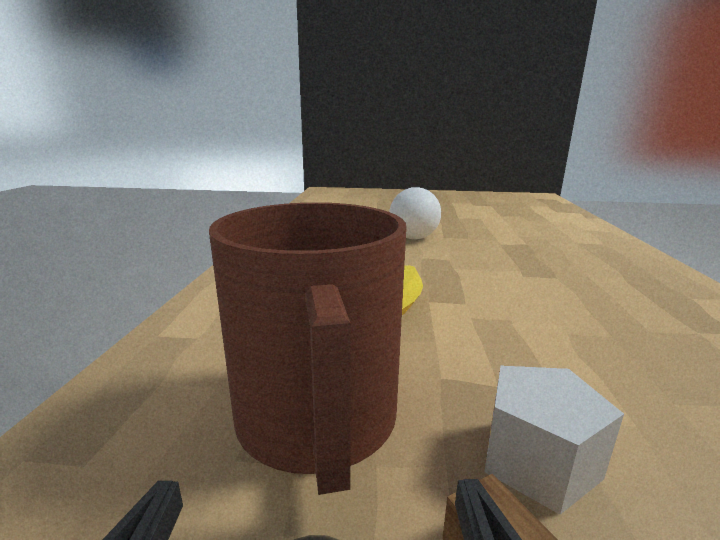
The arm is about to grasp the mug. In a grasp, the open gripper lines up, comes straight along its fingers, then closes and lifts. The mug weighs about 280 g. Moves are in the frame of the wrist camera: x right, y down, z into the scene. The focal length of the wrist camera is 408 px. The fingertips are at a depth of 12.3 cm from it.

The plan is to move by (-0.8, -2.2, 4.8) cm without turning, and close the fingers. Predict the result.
It's held firmly, and lifts cleanly.
